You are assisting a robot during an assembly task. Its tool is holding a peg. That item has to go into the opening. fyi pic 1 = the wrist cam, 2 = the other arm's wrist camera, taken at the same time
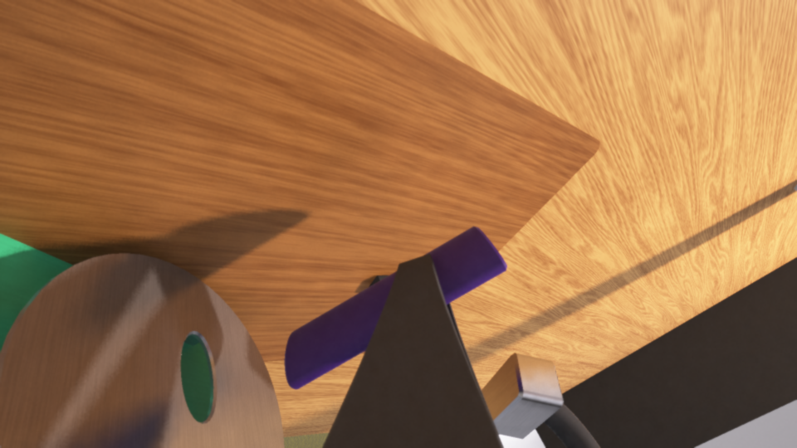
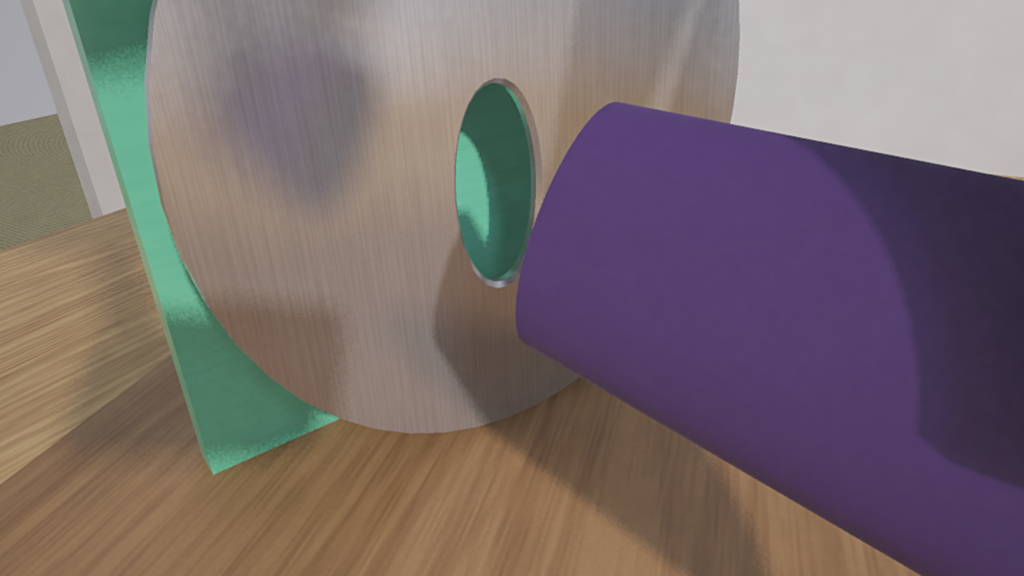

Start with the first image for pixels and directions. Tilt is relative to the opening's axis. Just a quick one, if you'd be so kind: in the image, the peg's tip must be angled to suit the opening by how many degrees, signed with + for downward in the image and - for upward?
-1.7°
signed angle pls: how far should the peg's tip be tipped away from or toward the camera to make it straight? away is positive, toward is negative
-1.5°
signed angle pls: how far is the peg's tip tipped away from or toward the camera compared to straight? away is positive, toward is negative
+1.5°
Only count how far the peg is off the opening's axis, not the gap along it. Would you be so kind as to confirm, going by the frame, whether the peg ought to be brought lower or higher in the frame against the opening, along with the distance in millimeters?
Higher, 14 mm
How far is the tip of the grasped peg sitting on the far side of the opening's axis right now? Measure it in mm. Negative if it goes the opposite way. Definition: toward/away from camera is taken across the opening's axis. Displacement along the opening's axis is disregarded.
10
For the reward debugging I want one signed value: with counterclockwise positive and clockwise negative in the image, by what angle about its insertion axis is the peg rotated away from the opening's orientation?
-30.3°
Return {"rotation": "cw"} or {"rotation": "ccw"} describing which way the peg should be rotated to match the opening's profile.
{"rotation": "ccw"}
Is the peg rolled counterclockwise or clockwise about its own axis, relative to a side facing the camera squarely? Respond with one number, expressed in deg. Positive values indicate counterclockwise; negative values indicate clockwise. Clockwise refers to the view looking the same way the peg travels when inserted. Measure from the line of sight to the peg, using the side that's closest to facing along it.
31.7
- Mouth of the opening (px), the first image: (199, 374)
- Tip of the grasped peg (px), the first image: (294, 358)
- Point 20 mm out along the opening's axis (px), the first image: (237, 353)
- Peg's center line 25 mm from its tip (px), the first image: (340, 332)
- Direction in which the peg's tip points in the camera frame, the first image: [-0.86, 0.51, 0.07]
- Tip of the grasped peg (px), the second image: (568, 224)
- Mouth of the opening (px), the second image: (500, 189)
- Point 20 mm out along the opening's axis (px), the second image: (568, 214)
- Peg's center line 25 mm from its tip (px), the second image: (713, 280)
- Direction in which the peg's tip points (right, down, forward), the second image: [-0.64, -0.33, 0.69]
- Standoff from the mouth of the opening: 38 mm
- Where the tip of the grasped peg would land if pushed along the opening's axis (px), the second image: (430, 170)
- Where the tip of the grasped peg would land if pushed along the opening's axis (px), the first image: (224, 396)
